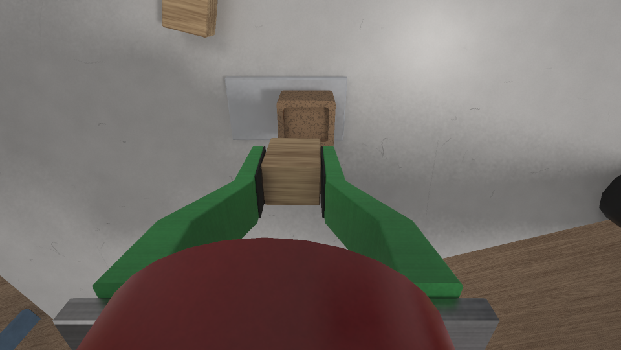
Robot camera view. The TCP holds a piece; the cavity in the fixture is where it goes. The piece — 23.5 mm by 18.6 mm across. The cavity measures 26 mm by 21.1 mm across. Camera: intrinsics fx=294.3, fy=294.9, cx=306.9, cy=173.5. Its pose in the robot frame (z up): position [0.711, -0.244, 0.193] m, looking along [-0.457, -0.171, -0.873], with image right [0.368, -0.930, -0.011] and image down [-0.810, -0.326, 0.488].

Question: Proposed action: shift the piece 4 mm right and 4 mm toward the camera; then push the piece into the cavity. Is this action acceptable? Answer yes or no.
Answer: Yes. It's already straight, so go ahead.

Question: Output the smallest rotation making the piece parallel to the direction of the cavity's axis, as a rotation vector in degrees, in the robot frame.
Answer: [1, 0, 0]

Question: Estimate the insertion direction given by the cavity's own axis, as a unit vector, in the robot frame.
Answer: [0.00, 0.00, -1.00]

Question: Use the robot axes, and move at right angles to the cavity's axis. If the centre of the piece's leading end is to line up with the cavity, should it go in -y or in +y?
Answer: -y

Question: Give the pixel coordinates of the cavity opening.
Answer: (306, 125)

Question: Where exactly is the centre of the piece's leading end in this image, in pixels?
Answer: (295, 155)

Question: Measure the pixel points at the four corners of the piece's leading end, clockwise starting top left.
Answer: (271, 138), (319, 139), (318, 171), (273, 171)

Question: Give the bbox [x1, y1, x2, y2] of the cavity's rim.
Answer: [282, 107, 329, 142]

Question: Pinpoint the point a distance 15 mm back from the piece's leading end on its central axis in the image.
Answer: (293, 170)

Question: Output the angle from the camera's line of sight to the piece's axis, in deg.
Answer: 25°

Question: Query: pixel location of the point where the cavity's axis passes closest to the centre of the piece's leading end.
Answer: (305, 149)

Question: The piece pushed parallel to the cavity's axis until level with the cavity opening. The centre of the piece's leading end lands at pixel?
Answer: (298, 130)

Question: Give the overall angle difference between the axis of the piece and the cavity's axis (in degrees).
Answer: 1°
